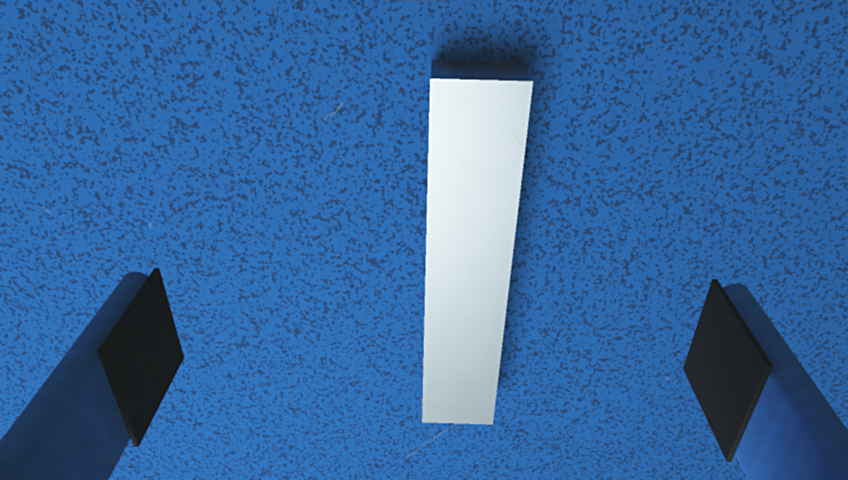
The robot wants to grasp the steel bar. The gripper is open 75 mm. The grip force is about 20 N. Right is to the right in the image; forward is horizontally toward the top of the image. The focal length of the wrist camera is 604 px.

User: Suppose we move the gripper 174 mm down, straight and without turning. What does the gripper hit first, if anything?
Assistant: The table

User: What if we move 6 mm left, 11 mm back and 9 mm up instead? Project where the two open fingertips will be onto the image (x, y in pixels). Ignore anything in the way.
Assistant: [124, 419] and [656, 432]

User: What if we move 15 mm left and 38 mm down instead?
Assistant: [169, 188] and [550, 195]
